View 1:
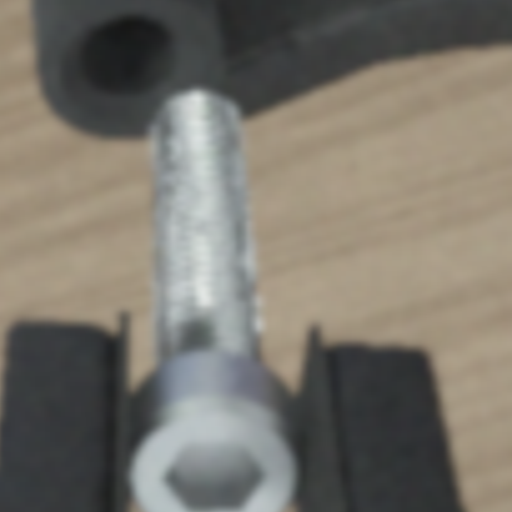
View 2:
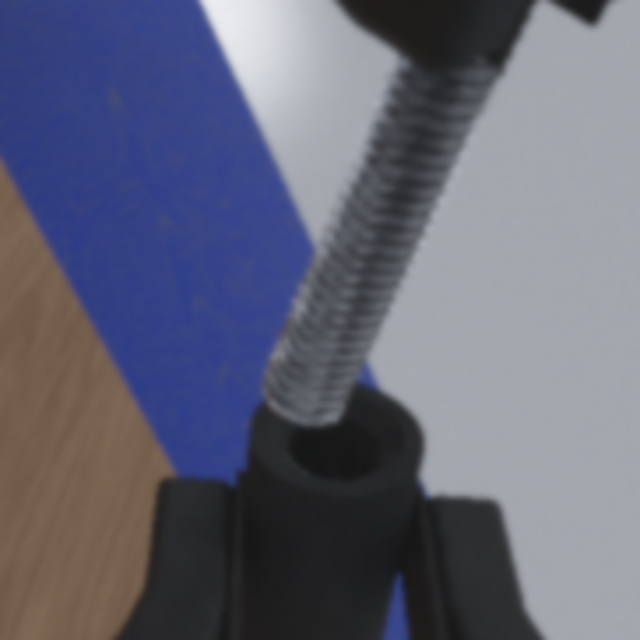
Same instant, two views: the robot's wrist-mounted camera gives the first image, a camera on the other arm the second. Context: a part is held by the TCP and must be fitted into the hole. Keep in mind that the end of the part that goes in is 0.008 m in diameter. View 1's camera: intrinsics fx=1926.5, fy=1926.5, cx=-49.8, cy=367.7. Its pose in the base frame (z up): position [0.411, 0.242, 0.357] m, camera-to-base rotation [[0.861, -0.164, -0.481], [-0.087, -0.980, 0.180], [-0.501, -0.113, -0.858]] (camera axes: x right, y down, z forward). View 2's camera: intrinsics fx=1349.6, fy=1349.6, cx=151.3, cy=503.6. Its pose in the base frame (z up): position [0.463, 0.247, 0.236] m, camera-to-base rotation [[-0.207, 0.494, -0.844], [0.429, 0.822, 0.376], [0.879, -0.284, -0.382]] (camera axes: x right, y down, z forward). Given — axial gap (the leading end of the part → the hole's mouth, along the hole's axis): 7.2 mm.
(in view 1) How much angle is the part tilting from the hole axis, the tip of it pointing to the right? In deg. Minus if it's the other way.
4
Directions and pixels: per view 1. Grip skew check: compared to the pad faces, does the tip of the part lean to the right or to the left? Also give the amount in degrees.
0 degrees
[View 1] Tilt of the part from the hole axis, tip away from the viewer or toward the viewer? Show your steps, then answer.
Tip at (197, 130)
30 mm back along its center line: (206, 322)
If it were straight, that would be at (242, 380)
The difference has a component of 56.3 px toward the viewer
At about 8.92 px/mm, that's 56.3 / 8.92 = 6.3 mm
Its back end leans asin(6.3 / 30) = 12° that way, so its tip points away from the viewer
Answer: Away
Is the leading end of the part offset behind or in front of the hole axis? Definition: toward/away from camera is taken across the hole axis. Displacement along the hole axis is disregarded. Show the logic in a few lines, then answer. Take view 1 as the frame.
View 1: tip at (197, 130), hole at (130, 69)
View 2: tip at (301, 397), hole at (337, 434)
Let g be the gap along the axis, d the offset away from view 1's camera, and s the offset to the right in view 1
s ≈ 4.9 mm
In view 1 it looks 6.2 mm out along the axis: 0.62 g + 0.78 d - 0.02 s = 6.2
In view 2 it looks -3.7 mm across the axis (right is positive): -0.95 d - 0.3 s = -3.7
Solving: g = 7.2 mm, d = 2.3 mm
Answer: Behind
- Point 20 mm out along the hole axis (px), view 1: (152, 219)
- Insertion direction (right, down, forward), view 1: [-0.03, -0.73, 0.68]
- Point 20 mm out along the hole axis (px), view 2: (365, 259)
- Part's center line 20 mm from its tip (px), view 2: (381, 217)
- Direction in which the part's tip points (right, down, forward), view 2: [-0.24, 0.66, 0.71]
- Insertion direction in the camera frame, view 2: [-0.02, 0.71, 0.70]
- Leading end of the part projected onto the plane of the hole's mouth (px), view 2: (293, 456)
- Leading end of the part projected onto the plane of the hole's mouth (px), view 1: (188, 79)
